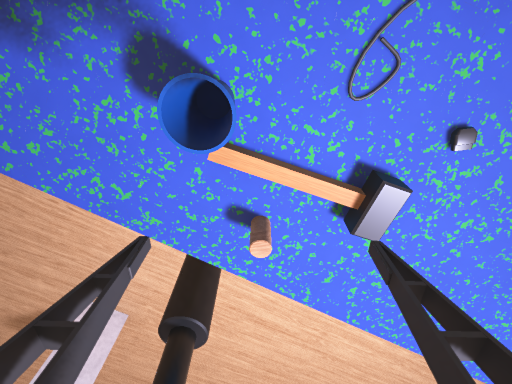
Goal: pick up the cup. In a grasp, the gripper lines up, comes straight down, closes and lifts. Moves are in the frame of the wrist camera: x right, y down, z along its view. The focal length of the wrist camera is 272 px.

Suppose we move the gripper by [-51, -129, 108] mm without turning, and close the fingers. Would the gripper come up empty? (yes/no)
yes

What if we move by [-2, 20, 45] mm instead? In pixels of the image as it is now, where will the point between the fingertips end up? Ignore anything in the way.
[255, 261]

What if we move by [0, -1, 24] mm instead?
[258, 234]

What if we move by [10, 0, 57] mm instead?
[272, 228]

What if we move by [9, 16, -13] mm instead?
[280, 284]

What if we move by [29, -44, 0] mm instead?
[318, 154]

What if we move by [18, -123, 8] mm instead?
[293, 3]

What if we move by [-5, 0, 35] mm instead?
[249, 232]

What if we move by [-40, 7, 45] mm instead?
[197, 241]
